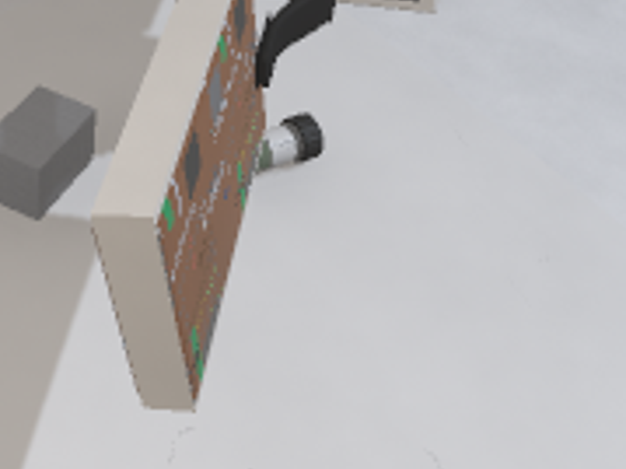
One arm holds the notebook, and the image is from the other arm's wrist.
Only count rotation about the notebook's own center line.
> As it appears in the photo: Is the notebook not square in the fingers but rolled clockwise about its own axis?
No
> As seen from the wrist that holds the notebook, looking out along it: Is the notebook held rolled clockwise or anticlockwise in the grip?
Clockwise
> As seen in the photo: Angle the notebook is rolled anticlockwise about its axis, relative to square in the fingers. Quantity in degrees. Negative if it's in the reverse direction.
6
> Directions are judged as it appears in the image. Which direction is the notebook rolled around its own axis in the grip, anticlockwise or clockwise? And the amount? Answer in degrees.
6° anticlockwise
